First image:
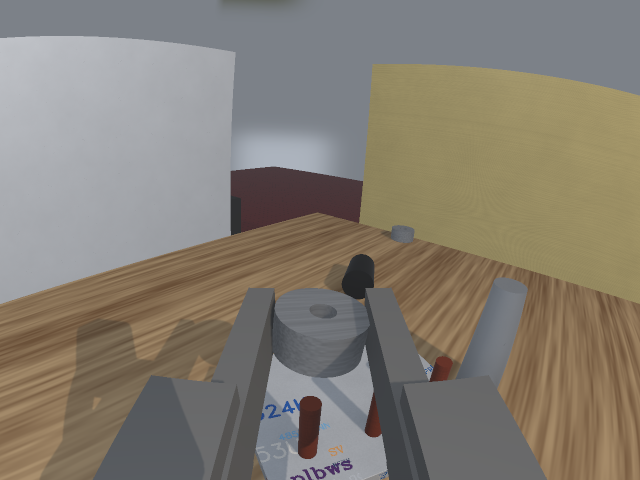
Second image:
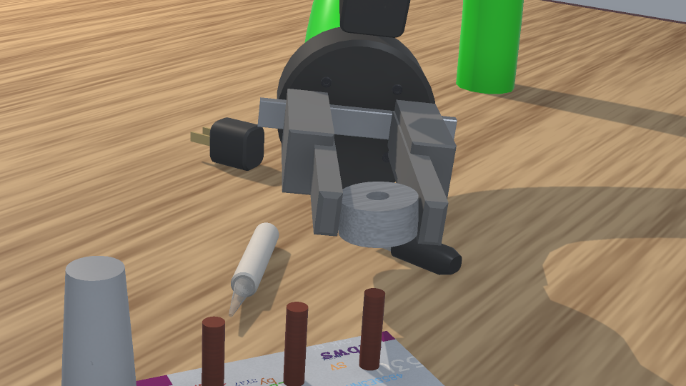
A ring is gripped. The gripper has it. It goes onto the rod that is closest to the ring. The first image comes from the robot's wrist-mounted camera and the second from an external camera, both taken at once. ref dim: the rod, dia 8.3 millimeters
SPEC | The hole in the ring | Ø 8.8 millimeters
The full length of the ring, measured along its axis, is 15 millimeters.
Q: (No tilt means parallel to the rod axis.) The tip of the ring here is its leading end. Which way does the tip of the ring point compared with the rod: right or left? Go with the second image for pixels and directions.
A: Right
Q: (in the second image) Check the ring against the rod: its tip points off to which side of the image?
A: Right
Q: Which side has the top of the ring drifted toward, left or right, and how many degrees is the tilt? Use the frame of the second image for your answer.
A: Left, 4°
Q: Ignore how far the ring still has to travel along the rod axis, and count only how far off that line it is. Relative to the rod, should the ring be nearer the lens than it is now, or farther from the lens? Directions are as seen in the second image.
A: Farther
